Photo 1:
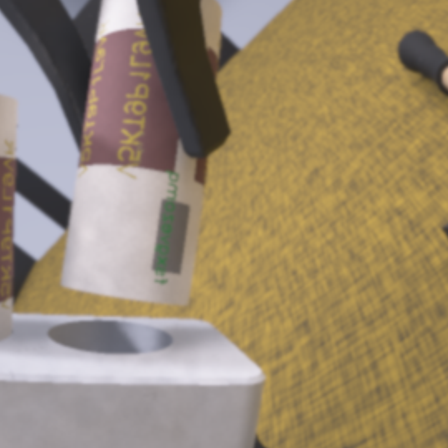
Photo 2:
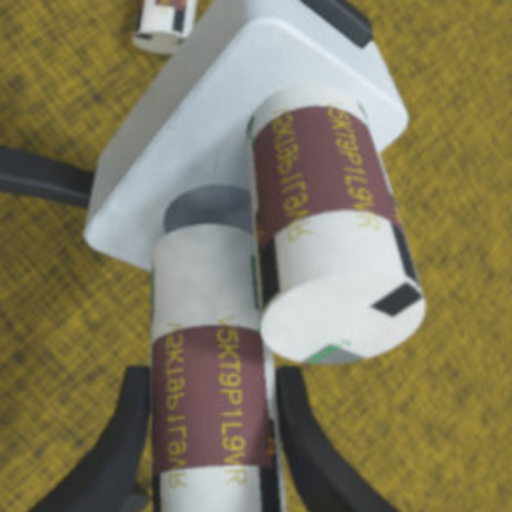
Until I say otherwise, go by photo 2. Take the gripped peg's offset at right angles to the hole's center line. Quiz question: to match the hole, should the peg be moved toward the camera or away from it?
Toward it
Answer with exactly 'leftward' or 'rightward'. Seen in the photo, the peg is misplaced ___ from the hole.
leftward
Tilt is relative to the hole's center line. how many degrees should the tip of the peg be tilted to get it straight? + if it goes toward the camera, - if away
-9°
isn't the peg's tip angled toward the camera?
yes
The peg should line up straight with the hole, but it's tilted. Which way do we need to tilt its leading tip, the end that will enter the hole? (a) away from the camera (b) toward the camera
a
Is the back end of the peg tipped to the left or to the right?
right
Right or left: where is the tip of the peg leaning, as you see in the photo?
left
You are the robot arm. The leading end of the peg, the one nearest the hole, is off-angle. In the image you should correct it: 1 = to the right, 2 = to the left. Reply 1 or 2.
1
